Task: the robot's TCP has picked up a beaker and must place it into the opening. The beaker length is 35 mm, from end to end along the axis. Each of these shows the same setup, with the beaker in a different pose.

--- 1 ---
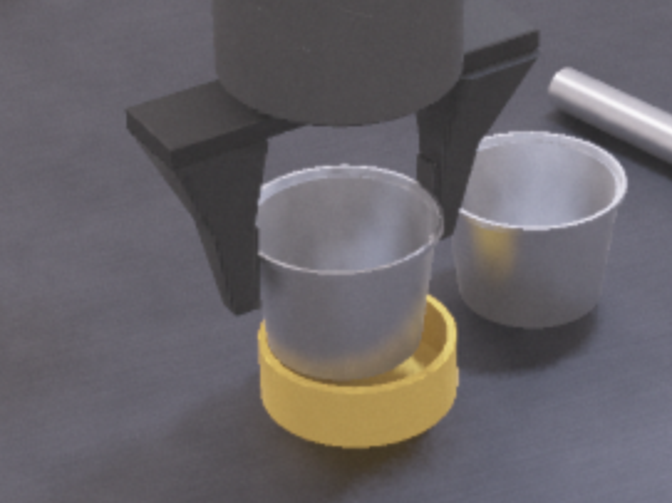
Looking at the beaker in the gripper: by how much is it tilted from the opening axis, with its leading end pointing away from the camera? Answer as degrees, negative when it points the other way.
0.0
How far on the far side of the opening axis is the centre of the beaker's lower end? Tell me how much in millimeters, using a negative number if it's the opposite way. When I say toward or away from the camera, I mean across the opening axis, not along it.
-0.7
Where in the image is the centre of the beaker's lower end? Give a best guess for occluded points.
(344, 334)

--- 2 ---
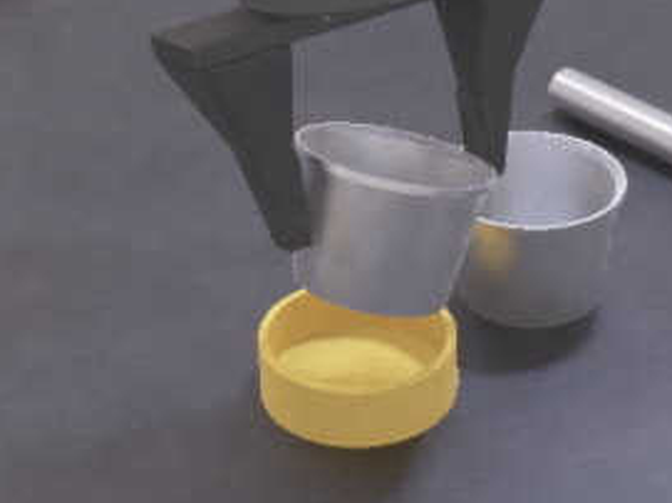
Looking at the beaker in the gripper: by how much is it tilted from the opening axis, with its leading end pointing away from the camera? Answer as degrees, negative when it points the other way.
-14.7
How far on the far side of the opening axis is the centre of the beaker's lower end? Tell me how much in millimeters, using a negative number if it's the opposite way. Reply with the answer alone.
-5.7
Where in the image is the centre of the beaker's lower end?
(369, 287)

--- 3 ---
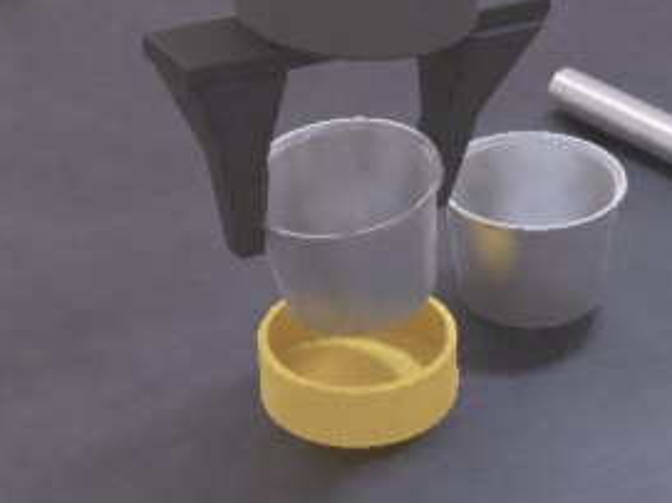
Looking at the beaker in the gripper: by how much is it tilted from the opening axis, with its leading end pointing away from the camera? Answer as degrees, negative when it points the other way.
+4.1
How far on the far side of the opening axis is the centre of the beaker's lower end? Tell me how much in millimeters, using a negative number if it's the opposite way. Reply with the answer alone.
+6.6
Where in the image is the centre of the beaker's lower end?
(358, 286)

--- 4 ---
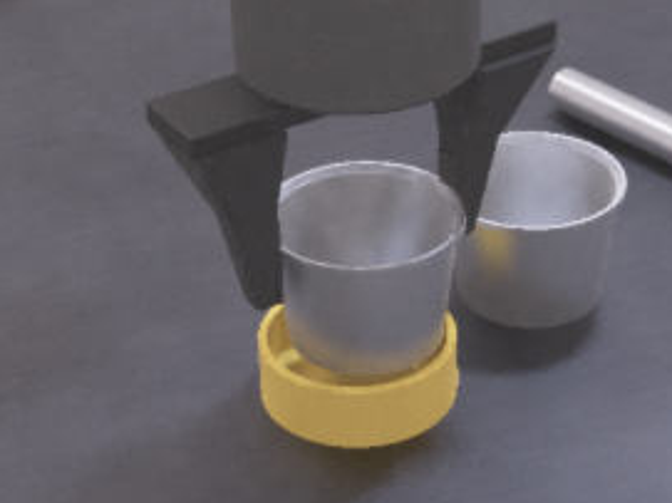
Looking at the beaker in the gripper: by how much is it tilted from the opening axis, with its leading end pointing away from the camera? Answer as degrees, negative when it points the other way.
0.0
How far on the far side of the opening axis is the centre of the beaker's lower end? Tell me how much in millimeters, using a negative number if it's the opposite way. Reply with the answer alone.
-0.1
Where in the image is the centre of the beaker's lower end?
(366, 330)

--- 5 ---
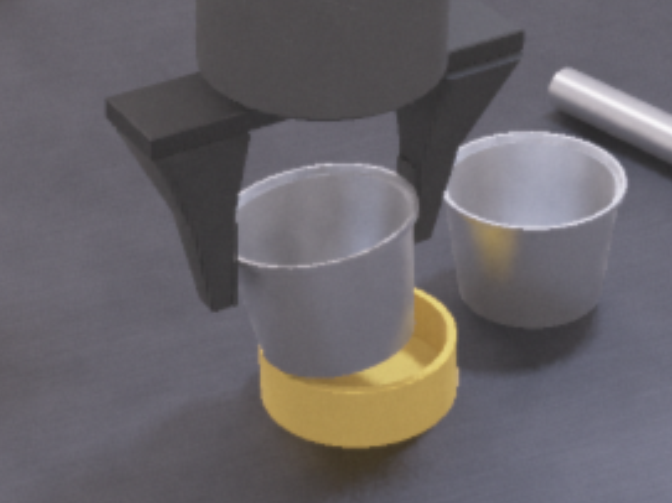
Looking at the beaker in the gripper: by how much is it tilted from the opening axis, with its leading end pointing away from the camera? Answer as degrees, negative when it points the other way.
-2.7
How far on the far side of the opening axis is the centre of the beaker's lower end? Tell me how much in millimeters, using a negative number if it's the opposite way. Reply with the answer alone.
-5.7
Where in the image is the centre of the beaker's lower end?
(337, 333)

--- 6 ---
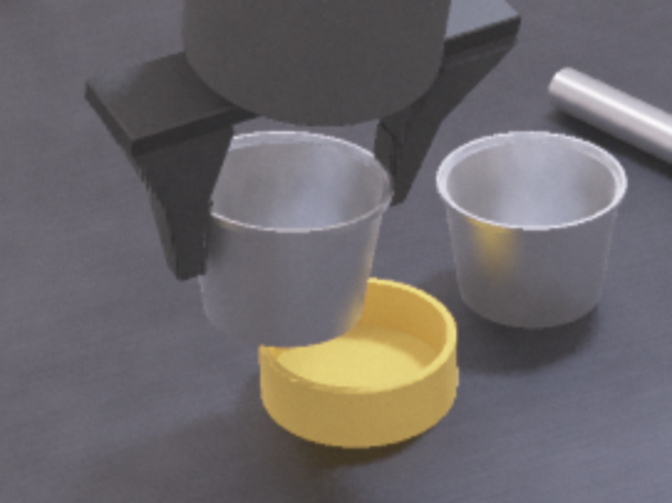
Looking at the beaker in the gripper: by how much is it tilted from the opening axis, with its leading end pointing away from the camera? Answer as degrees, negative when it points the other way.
-2.7
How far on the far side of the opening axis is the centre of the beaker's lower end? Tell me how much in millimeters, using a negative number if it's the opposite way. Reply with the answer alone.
-12.9
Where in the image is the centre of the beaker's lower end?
(283, 304)
